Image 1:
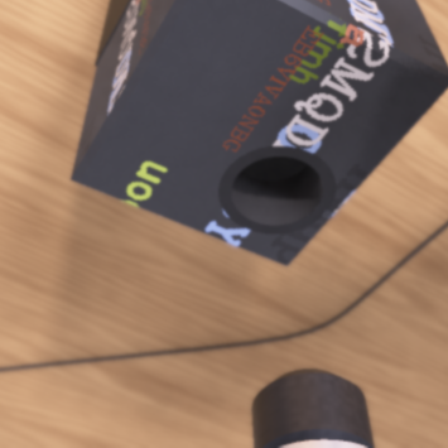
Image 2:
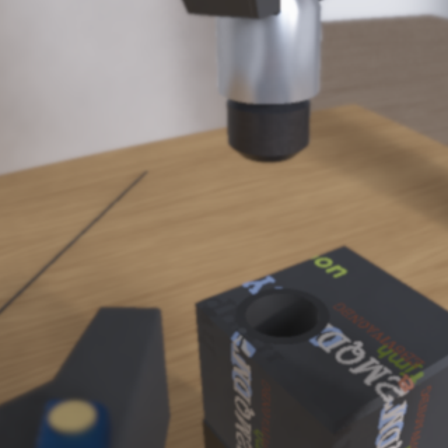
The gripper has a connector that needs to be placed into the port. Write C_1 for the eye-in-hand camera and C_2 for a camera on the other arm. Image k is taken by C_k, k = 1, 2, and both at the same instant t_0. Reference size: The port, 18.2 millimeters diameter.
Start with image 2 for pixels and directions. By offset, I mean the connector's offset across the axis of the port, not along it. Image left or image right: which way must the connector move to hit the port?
Image right
